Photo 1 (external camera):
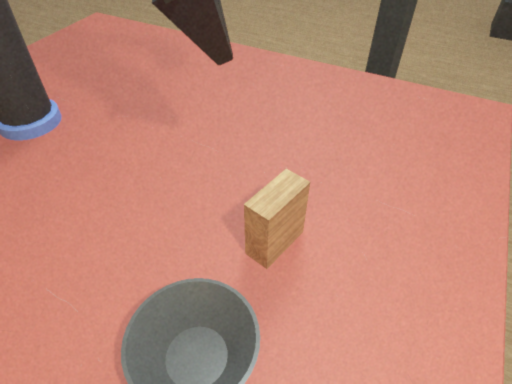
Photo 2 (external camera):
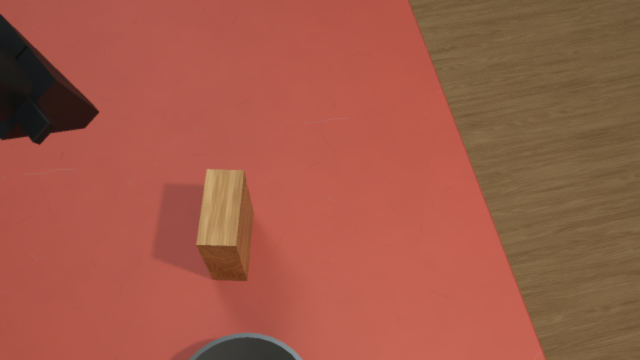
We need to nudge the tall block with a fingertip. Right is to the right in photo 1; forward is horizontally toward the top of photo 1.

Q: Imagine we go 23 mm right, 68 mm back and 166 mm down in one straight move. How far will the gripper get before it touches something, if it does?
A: About 136 mm
